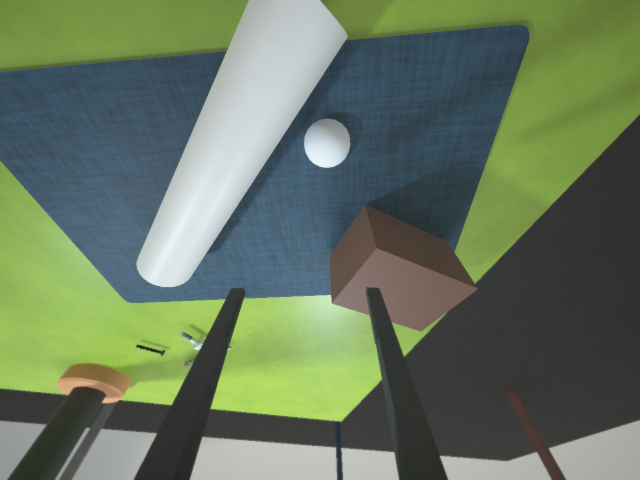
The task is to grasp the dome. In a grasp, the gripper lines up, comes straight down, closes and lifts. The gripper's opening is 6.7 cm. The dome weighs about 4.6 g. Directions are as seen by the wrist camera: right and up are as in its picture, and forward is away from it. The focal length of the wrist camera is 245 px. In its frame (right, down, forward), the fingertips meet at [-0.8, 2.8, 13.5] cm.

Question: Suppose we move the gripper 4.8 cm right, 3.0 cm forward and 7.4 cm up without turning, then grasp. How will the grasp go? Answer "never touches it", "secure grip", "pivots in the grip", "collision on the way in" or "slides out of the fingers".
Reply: never touches it

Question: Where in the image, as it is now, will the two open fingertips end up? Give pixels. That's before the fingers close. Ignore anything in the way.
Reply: [329, 171] and [429, 170]

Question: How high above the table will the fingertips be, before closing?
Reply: 1.0 cm

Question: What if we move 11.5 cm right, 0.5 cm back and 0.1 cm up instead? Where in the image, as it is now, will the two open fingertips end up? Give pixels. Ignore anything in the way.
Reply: [458, 290] and [585, 290]

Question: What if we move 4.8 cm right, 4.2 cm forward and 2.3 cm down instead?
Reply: [328, 310] and [421, 310]
